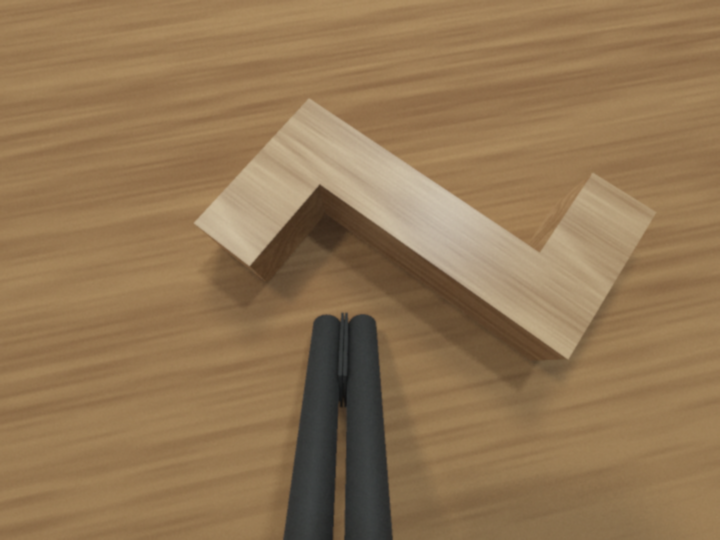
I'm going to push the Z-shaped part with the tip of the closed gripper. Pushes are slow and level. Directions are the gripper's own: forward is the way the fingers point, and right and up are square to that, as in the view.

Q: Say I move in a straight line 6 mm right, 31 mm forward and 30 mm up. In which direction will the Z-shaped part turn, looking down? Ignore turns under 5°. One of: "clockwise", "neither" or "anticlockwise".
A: clockwise

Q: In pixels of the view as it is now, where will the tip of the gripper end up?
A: [366, 178]

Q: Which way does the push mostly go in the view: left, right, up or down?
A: up

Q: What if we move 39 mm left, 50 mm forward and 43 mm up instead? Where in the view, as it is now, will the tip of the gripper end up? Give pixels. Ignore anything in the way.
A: [220, 117]

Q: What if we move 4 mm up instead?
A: [346, 316]
